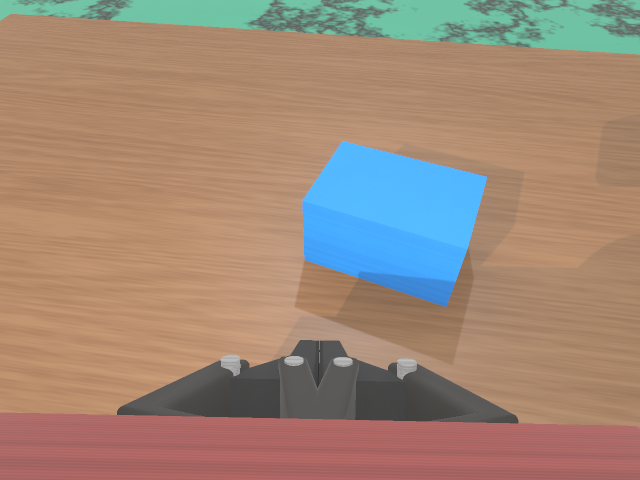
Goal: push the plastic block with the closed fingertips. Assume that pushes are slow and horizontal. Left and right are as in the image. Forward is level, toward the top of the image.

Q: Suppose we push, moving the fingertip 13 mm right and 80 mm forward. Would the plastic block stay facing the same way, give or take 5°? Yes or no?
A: No
